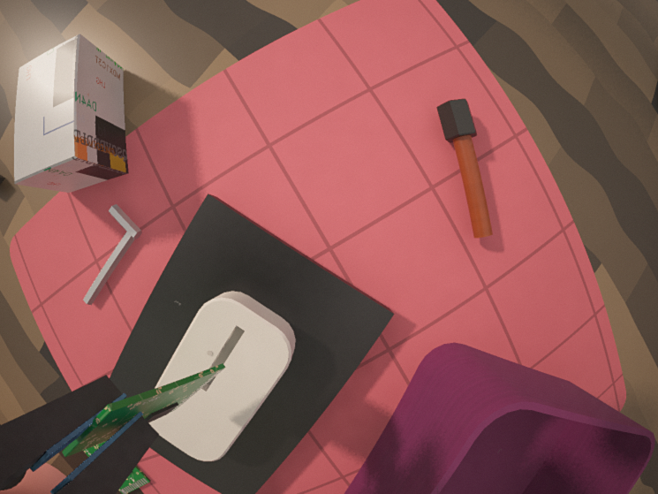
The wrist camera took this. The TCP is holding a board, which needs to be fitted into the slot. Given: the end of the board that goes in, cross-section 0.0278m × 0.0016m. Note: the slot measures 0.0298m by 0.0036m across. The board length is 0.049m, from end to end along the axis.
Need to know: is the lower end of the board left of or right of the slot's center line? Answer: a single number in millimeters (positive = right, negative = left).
-3.4

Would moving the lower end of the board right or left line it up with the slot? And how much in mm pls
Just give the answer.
Right, 3.4 mm

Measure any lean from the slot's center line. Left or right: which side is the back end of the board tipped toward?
Left

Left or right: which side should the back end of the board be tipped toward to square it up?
Right

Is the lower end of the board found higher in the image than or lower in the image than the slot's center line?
Lower

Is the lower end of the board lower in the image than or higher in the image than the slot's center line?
Lower

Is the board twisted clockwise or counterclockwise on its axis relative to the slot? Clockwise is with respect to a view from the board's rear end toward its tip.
Clockwise

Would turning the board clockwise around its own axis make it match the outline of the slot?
No

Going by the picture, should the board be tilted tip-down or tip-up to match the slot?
tip-up

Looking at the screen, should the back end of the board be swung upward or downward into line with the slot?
downward
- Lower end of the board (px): (197, 388)
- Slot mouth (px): (220, 360)
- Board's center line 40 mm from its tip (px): (109, 424)
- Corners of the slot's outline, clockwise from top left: (236, 325), (244, 330), (206, 391), (198, 386)
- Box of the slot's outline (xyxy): [198, 325, 244, 391]
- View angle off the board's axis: 37°
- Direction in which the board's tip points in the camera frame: [0.26, 0.14, 0.95]

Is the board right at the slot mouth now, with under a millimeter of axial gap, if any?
No
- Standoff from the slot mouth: 15.6 mm
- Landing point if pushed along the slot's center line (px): (212, 371)
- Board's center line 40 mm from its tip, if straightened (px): (141, 452)
